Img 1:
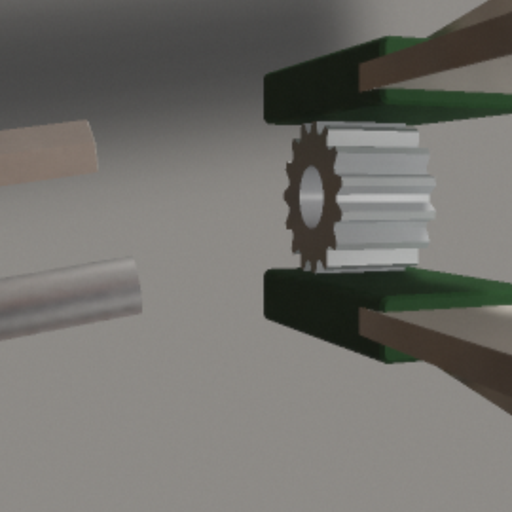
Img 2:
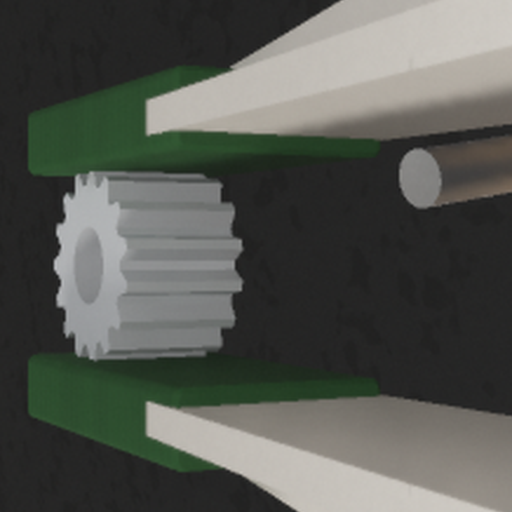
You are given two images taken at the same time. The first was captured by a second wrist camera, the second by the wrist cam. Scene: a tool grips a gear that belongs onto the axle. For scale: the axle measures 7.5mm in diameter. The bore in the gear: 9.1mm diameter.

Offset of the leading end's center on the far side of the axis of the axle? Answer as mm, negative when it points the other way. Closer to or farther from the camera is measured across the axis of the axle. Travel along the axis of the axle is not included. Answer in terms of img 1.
10.1
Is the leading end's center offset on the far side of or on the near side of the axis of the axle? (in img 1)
far side
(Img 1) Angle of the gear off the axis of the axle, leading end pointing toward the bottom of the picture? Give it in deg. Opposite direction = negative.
-8
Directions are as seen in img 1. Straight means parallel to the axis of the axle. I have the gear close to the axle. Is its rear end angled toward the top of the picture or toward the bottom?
Bottom
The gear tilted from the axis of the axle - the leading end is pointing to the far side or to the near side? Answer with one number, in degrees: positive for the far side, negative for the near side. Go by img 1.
-6
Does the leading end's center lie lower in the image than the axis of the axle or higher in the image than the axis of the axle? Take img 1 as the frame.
higher
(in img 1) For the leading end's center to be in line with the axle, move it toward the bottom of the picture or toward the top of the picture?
down
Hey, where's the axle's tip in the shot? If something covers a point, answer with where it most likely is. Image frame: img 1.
[136, 284]
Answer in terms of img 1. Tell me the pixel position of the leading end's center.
[311, 197]
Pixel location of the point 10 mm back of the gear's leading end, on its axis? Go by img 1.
[373, 196]
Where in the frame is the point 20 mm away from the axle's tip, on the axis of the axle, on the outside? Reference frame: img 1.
[288, 256]
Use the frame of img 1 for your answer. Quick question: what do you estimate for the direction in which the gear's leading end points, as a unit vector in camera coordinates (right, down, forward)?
[-0.91, 0.01, -0.42]
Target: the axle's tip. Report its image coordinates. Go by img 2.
[419, 178]
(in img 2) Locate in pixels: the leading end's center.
[197, 264]
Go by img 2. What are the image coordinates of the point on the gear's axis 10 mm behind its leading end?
[122, 265]
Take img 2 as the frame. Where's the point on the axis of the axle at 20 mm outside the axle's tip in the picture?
[292, 199]
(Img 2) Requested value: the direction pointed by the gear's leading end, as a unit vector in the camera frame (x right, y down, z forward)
[0.91, -0.01, 0.42]
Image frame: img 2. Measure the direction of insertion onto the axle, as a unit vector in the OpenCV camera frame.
[0.85, -0.16, 0.49]
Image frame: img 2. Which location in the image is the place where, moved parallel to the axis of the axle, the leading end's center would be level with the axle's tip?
[369, 232]
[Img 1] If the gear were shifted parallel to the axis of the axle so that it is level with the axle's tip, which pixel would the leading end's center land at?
[119, 228]
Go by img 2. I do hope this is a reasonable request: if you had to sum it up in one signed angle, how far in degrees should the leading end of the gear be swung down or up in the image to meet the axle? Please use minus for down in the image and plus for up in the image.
+9°
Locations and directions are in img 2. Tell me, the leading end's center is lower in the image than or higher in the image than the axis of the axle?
lower
